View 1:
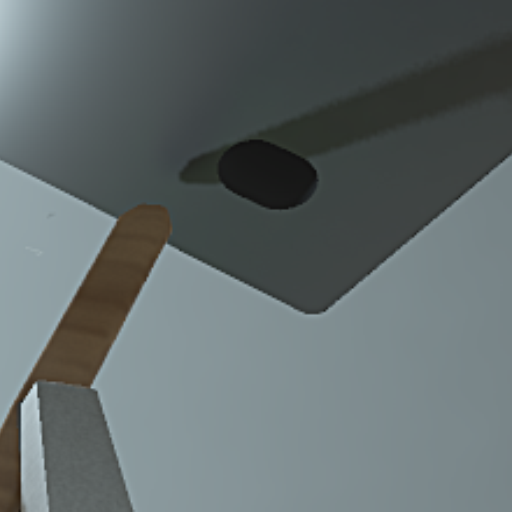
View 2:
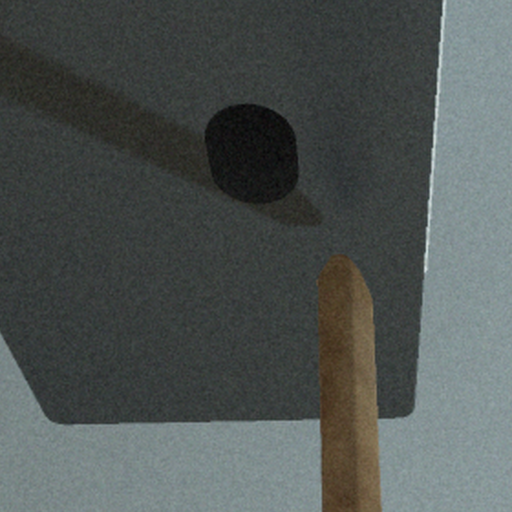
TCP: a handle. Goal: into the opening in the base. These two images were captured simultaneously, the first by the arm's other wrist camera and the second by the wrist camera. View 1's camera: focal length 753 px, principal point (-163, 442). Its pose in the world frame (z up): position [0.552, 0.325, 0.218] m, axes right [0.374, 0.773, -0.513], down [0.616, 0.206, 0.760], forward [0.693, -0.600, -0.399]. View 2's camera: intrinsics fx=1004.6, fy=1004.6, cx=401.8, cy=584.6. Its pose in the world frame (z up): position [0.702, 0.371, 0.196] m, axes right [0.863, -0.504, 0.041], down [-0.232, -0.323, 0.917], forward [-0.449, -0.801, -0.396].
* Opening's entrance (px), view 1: (266, 175)
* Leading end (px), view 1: (151, 211)
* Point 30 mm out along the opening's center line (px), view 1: (210, 296)
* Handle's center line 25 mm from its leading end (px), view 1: (100, 306)
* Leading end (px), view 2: (344, 268)
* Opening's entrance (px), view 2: (252, 156)
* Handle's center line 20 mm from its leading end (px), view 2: (348, 391)
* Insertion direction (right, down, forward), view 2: [-0.04, -0.92, 0.40]
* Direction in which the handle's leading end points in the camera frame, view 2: [-0.05, -0.92, 0.40]
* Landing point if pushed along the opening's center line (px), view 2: (343, 229)
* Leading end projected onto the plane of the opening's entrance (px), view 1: (164, 188)

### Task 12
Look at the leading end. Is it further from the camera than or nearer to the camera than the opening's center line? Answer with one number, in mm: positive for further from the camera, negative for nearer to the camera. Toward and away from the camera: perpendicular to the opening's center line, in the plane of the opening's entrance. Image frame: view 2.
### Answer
12.3

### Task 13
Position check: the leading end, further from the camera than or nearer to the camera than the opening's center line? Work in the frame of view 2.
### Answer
Further

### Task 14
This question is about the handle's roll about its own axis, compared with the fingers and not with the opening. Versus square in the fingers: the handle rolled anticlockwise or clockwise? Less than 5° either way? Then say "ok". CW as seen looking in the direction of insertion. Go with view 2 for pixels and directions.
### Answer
Anticlockwise

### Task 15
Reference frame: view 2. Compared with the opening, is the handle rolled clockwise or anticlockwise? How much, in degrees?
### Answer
28° anticlockwise

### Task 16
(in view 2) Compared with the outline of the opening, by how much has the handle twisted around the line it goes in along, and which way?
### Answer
Anticlockwise, 28°.
